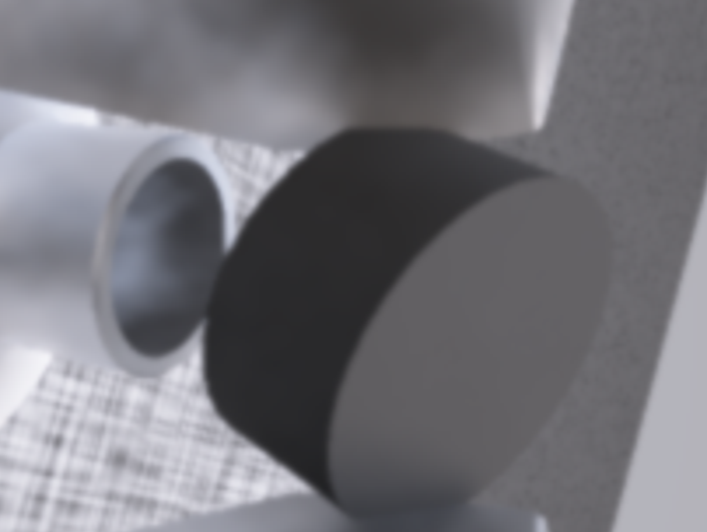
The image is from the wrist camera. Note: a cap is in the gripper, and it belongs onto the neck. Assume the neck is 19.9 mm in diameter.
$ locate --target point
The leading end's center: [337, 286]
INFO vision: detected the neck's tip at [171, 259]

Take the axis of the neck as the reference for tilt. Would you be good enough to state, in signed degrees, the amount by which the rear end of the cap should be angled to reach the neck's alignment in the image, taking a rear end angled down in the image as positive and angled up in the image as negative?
-16°

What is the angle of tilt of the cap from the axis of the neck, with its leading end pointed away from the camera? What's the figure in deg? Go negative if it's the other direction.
12

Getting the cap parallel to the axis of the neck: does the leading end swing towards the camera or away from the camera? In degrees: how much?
12° towards
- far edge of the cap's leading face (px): [433, 313]
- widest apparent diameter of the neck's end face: 248 px
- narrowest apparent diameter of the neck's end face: 135 px
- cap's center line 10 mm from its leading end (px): [447, 348]
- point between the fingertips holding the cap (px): [407, 322]
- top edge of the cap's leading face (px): [416, 118]
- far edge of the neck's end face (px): [233, 270]
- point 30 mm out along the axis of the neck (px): [564, 330]
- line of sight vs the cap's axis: 55°
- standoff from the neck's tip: 14.3 mm
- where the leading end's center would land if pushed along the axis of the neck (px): [172, 256]
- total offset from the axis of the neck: 0.2 mm
